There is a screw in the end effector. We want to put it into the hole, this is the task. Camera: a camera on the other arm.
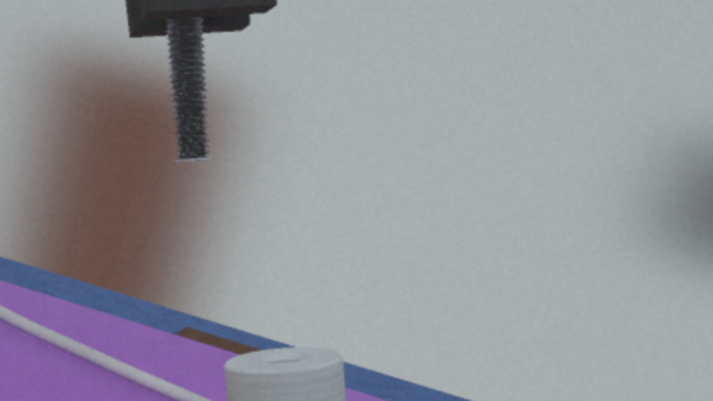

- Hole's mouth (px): (283, 358)
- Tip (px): (193, 161)
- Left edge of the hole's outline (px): (262, 359)
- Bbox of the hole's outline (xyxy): [262, 354, 304, 362]
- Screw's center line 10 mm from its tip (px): (188, 83)
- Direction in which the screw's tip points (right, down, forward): [0.06, 0.98, 0.18]
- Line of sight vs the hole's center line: 79.3°
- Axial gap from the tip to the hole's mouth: 28 mm
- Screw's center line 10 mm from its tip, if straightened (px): (186, 83)
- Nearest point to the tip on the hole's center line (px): (267, 155)
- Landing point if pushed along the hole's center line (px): (211, 367)
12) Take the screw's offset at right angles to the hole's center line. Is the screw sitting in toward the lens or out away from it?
in
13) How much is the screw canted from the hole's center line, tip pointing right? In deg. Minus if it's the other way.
-1.5
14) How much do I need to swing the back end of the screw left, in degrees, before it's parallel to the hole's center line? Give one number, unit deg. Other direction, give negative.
1.5
